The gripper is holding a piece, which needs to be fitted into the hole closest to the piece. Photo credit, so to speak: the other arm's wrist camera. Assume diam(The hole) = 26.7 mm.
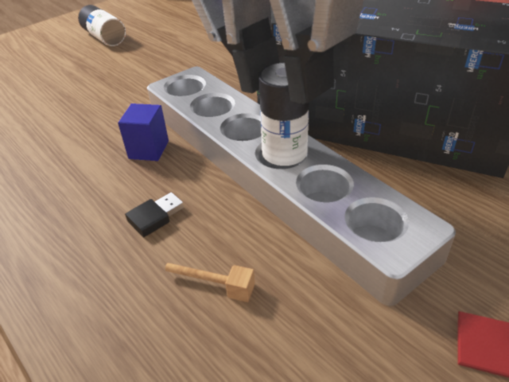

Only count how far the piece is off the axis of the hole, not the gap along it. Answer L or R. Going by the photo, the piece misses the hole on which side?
R
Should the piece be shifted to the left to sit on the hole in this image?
Yes
